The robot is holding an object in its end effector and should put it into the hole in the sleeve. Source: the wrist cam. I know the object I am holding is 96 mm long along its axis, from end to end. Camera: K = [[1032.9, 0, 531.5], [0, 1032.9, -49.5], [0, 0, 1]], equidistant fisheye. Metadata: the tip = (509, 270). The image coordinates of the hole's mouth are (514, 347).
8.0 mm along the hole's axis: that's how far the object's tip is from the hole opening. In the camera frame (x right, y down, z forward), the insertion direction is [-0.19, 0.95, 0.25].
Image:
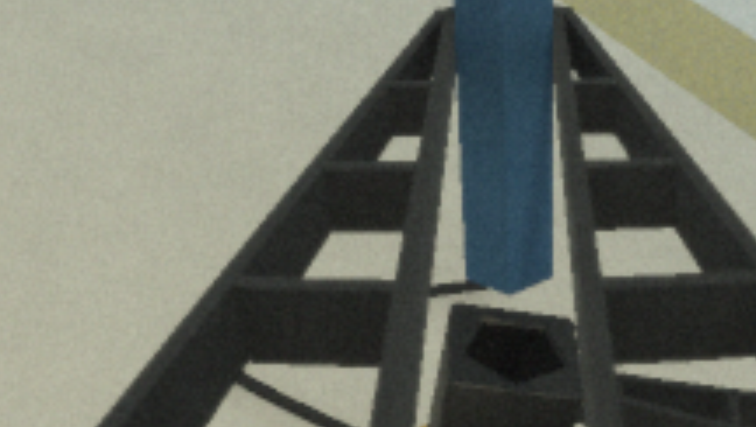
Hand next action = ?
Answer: Swing the object's rear end 11 deg to the right and 3 deg further from the camera, pivoting on its tip. Shift the object 3.7 mm to the right and 10.1 mm nearer to the camera. Then guide it straight in.
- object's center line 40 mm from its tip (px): (504, 45)
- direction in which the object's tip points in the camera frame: [0.01, 0.96, 0.28]
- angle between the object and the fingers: 90 deg
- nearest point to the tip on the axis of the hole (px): (524, 308)
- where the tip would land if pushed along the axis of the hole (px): (500, 308)
